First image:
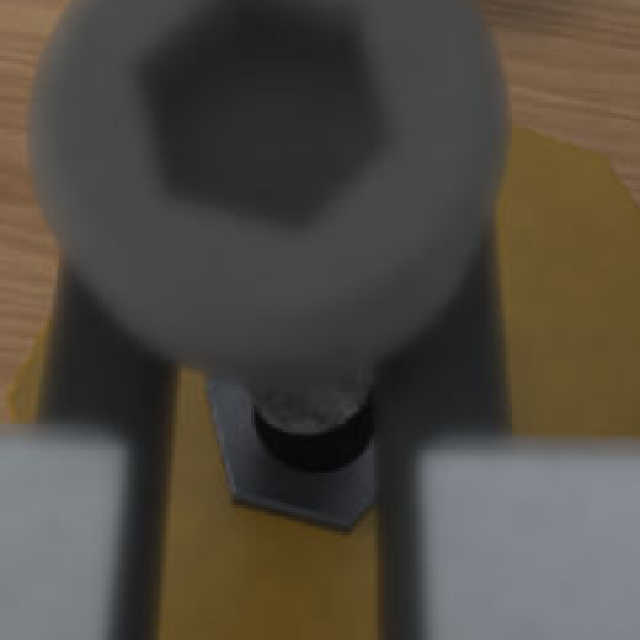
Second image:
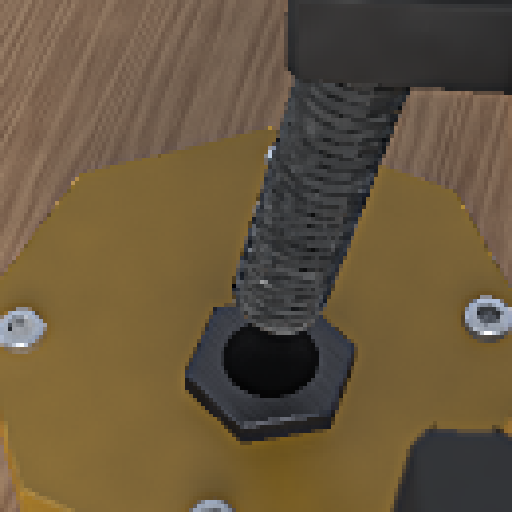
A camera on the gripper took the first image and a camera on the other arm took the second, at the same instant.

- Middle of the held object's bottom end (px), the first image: (307, 367)
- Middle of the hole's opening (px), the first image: (315, 407)
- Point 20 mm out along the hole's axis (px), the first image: (324, 338)
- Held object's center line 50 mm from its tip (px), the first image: (286, 229)
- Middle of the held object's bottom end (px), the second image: (278, 297)
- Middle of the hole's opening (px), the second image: (270, 357)
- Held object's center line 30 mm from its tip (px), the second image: (332, 139)
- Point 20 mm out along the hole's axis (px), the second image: (273, 260)
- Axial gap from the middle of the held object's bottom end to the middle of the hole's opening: 14.6 mm
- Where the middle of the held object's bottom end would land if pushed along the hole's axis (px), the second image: (276, 366)
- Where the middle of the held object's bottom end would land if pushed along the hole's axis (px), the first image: (303, 415)

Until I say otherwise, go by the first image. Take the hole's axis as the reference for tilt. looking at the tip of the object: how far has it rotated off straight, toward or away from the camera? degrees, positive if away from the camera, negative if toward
+11°

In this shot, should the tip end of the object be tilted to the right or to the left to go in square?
It should be tilted to the left.

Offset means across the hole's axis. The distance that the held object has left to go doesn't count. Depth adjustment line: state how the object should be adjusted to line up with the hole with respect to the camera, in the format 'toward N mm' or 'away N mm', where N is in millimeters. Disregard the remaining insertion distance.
away 1.0 mm

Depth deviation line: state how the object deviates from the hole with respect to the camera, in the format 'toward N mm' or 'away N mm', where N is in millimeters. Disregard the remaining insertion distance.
toward 1.0 mm

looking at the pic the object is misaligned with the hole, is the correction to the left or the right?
to the right
